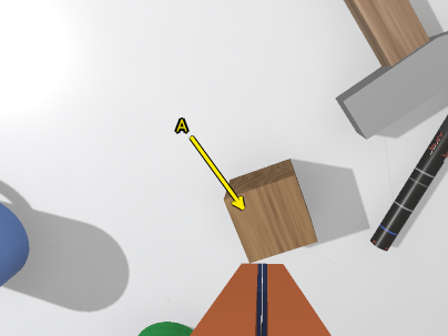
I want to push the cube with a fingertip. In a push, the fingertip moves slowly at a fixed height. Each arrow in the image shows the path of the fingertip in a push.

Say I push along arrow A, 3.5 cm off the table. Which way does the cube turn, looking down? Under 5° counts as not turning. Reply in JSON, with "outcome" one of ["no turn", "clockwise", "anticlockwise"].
{"outcome": "anticlockwise"}
